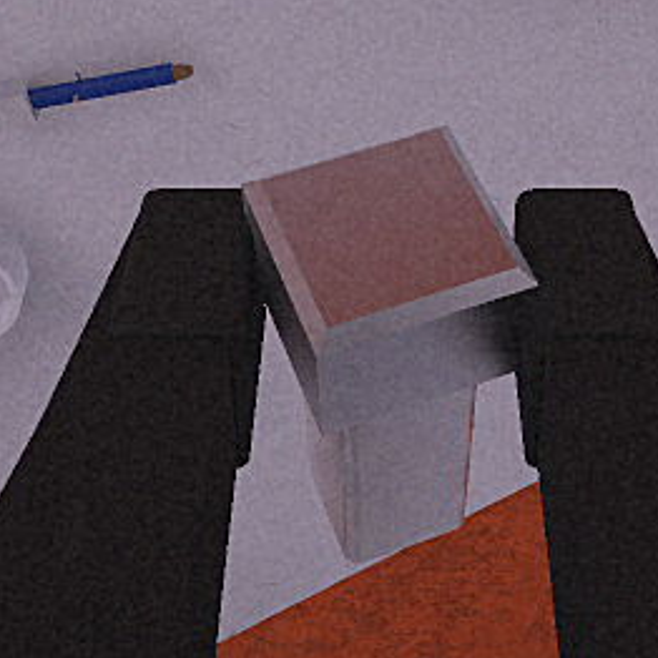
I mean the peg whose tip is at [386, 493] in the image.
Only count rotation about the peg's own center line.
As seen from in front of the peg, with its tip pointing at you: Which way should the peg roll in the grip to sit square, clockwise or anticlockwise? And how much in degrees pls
21° anticlockwise
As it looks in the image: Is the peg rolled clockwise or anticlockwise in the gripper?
anticlockwise
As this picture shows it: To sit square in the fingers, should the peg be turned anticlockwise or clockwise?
clockwise
